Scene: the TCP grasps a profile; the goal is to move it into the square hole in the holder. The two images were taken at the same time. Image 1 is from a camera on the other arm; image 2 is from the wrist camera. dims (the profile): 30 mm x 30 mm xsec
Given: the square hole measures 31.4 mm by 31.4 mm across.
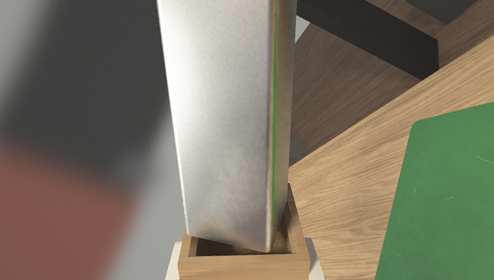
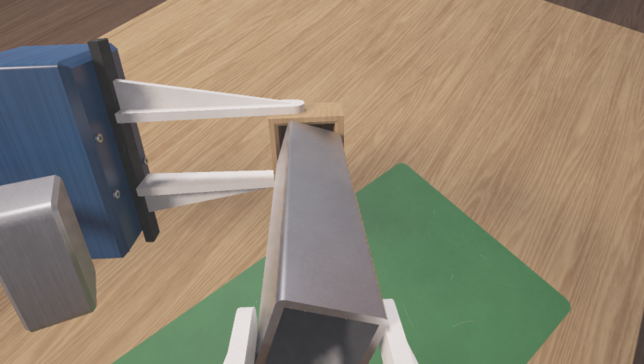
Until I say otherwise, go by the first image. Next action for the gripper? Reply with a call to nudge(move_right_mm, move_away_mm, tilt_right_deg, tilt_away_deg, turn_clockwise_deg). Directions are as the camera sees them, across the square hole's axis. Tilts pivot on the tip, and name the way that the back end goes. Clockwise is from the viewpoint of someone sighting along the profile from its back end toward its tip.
nudge(1.0, -0.2, 0, -1, -19)
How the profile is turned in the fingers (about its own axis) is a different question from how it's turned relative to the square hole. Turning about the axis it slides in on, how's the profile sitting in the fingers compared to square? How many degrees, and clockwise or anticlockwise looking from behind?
18.6 degrees clockwise
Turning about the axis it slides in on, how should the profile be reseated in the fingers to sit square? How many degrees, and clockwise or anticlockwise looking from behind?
18.6 degrees anticlockwise
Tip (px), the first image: [240, 214]
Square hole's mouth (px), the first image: [242, 216]
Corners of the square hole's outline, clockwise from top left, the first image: [204, 192], [280, 189], [292, 248], [194, 251]
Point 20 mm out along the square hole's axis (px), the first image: [241, 171]
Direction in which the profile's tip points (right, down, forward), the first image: [0.02, 0.90, 0.43]
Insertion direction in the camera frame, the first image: [0.02, 0.90, 0.44]
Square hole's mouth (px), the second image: [307, 152]
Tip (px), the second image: [308, 151]
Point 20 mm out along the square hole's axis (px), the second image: [307, 167]
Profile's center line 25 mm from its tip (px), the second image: [309, 171]
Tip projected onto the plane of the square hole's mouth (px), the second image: [308, 150]
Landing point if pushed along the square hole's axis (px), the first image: [240, 216]
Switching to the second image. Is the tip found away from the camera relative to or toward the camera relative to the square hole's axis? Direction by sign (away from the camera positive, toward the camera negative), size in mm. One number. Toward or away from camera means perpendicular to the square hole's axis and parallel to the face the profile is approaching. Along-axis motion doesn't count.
-1.0
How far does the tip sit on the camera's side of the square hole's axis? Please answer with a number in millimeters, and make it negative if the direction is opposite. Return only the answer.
1.0
